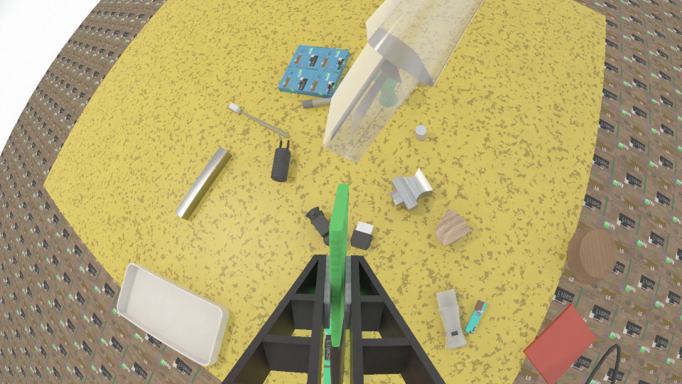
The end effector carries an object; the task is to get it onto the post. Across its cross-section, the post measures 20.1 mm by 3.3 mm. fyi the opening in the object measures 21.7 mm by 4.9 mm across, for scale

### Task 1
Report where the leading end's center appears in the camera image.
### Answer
(342, 127)
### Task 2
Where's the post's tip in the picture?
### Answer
(339, 205)
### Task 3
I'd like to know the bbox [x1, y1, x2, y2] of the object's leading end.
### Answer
[321, 97, 357, 165]
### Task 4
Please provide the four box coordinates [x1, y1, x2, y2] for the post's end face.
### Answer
[329, 183, 349, 230]
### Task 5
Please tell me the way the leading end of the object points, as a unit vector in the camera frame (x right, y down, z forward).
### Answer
[-0.50, 0.64, 0.58]
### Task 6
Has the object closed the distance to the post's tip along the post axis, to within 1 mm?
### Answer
No
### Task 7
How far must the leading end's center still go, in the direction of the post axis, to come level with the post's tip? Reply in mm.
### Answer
21.7 mm
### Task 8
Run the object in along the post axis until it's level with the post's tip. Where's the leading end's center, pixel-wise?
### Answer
(341, 198)
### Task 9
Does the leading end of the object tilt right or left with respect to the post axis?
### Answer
Left
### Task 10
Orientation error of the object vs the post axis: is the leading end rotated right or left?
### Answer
Left
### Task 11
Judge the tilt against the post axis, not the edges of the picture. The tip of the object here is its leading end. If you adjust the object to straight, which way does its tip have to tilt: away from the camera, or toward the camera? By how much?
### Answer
Toward the camera, 5 degrees
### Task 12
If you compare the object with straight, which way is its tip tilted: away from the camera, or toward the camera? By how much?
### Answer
Away from the camera, 5 degrees
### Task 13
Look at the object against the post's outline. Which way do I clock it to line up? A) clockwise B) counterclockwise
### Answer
A
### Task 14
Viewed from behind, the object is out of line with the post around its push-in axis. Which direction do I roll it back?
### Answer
Clockwise
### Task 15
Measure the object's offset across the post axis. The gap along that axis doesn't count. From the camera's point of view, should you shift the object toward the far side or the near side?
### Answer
The near side
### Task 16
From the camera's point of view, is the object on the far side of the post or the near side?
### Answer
The far side
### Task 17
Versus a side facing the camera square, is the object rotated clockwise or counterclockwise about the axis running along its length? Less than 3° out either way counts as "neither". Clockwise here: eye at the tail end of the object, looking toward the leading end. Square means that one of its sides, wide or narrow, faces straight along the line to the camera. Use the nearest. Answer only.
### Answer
Counterclockwise
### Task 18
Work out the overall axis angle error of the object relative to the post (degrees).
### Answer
30°
